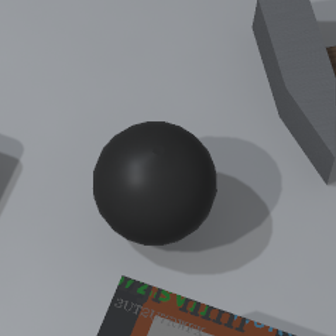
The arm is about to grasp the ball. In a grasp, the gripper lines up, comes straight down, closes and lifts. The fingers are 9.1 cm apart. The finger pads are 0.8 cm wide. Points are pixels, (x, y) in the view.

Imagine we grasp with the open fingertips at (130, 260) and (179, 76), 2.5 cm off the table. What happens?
It's held firmly, and lifts cleanly.
